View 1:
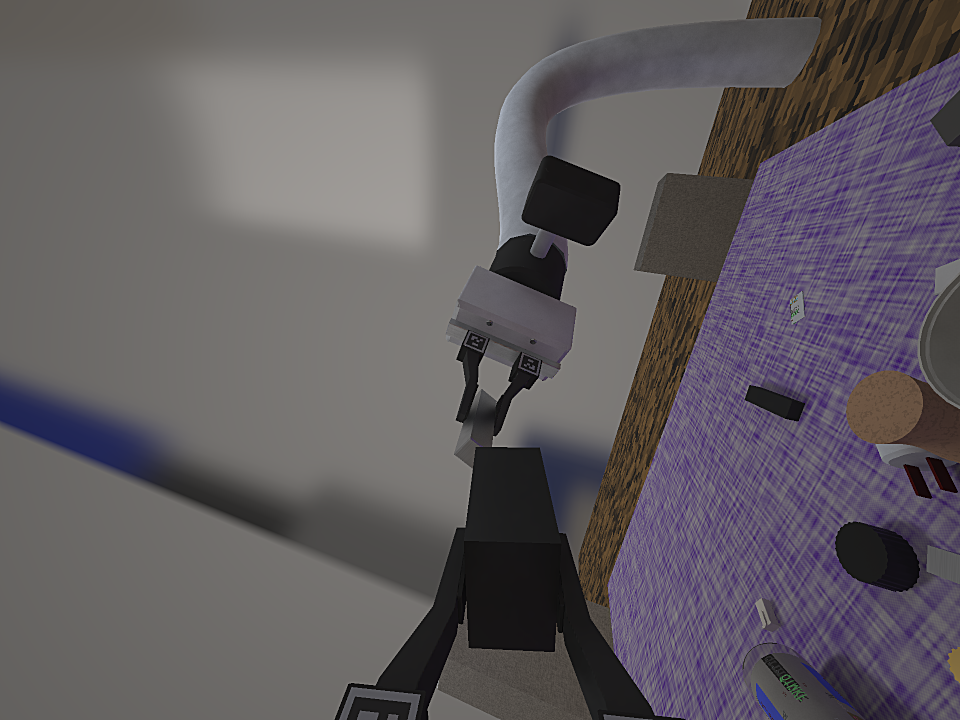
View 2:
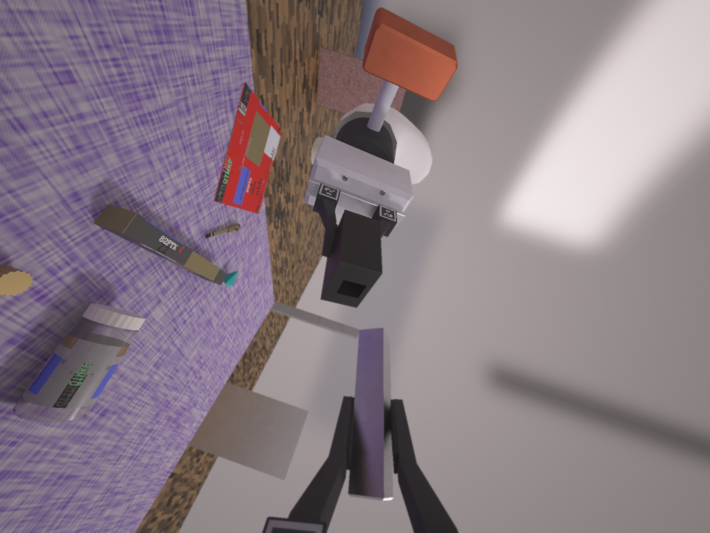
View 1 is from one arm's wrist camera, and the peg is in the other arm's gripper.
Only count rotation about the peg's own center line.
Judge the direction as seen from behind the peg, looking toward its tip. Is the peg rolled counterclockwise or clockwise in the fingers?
counterclockwise
